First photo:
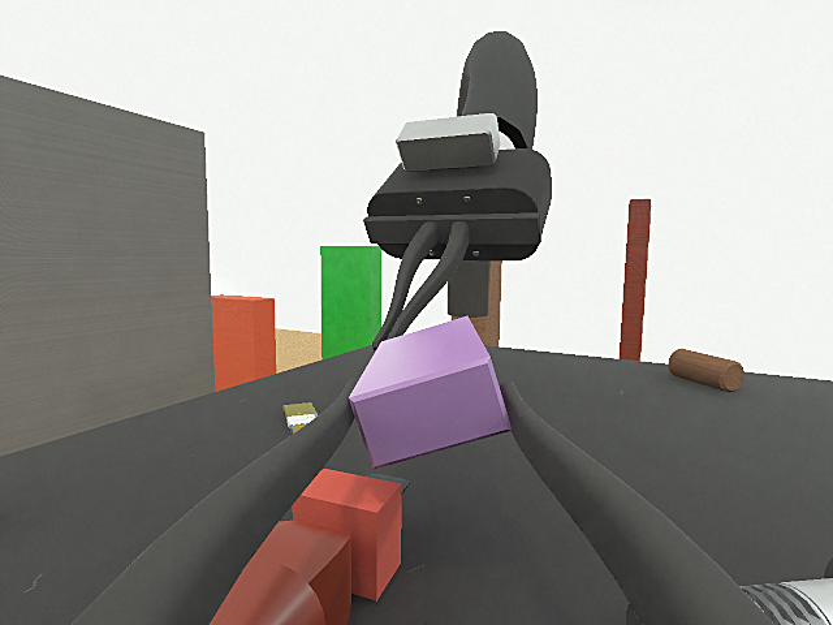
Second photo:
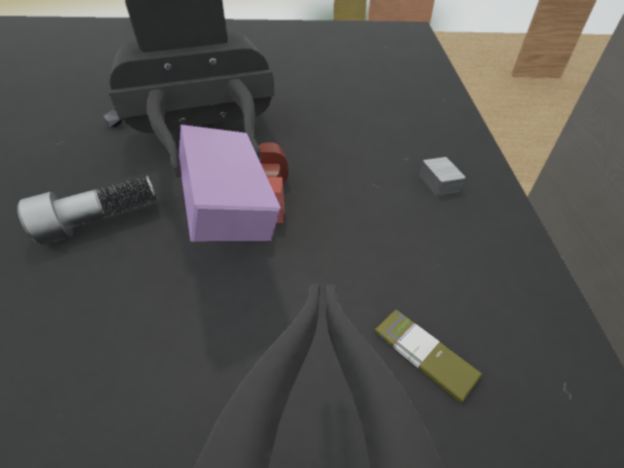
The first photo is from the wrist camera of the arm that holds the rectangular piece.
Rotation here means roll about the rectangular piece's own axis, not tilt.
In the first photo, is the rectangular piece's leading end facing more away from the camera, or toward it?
Away
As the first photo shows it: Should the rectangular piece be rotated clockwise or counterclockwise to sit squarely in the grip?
Clockwise
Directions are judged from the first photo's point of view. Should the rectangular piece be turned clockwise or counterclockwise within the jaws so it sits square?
Clockwise
